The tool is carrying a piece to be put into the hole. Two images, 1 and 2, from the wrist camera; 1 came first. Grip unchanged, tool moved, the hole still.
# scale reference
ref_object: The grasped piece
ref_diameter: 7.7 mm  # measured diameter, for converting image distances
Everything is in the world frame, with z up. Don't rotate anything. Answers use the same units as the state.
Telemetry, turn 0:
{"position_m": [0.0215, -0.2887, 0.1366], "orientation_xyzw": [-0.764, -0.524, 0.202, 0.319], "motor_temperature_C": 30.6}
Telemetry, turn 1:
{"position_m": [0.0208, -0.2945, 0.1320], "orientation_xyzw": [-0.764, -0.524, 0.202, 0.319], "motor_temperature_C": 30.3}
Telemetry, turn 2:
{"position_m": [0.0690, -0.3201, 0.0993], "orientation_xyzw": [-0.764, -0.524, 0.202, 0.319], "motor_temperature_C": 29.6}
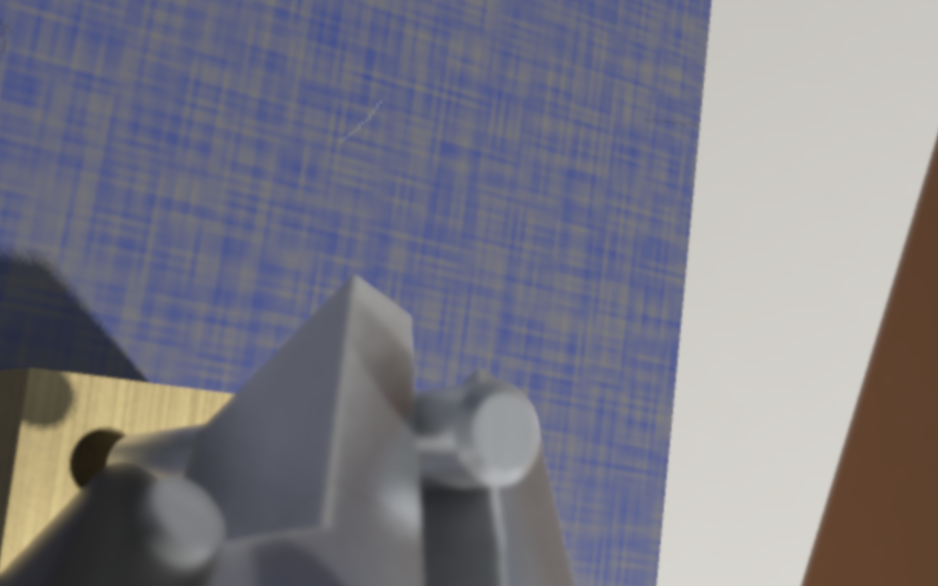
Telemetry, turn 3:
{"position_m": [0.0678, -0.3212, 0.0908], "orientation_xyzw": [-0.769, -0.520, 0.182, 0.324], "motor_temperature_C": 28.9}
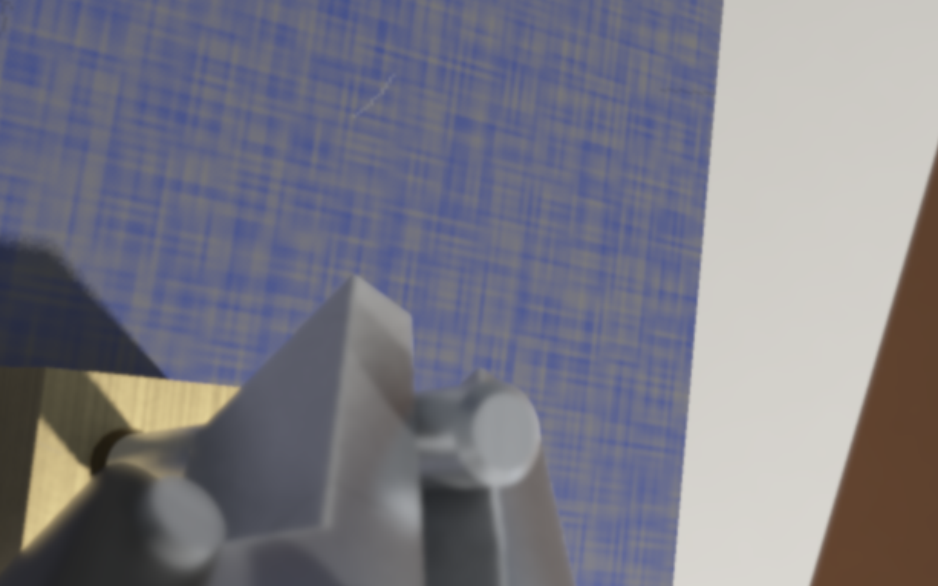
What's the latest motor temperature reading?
28.9 C
